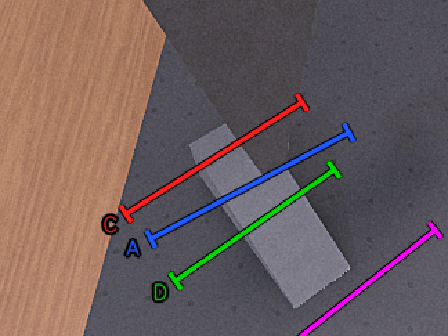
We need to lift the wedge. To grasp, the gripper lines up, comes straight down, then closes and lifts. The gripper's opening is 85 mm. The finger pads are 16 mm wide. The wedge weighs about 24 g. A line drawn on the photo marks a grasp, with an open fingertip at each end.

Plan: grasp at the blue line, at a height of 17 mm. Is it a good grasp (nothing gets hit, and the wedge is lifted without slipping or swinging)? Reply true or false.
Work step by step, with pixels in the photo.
Open fingertips: (150, 238) and (348, 132)
Way in: clear.
The fingers overlap it by 6 mm from their tips.
Width at the pads: 26 mm
Once gripped, the pads press on it about 5° from head-on.
Weight: about 24 g
Center of mass: (258, 195), 4 mm horizontally from the middle of where it's gripped
The pads can hold that.
Answer: true
